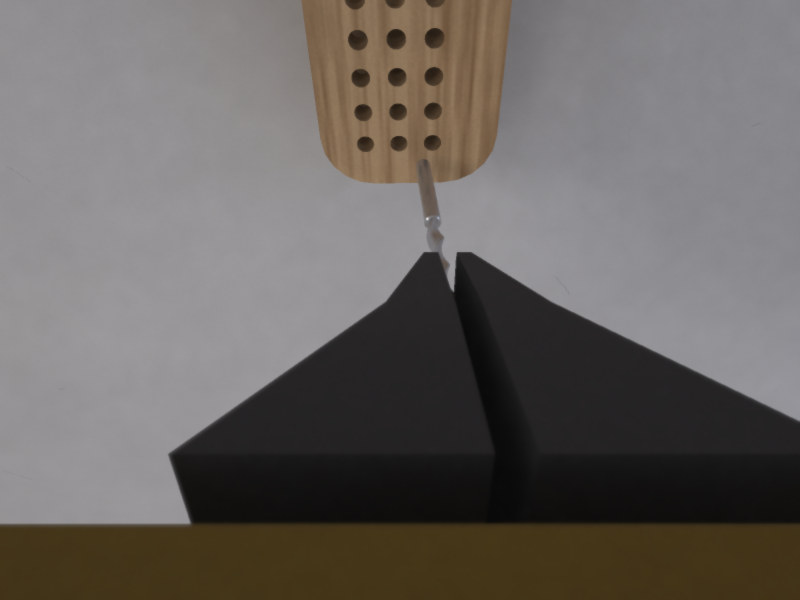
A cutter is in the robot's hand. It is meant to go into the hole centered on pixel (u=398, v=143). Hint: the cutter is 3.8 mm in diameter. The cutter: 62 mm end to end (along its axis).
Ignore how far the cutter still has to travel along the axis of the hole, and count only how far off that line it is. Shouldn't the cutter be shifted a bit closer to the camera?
Yes
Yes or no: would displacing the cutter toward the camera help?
Yes
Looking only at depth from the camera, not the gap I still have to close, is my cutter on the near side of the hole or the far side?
It's on the far side.
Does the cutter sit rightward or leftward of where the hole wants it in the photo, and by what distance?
Rightward, 6 mm
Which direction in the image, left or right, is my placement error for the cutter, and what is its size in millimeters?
Right, 6 mm
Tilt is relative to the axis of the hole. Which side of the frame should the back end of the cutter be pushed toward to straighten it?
Left
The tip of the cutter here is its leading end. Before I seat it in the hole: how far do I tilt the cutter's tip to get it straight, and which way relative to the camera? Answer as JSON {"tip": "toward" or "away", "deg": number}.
{"tip": "toward", "deg": 5}
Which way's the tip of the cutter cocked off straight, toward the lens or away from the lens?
Away
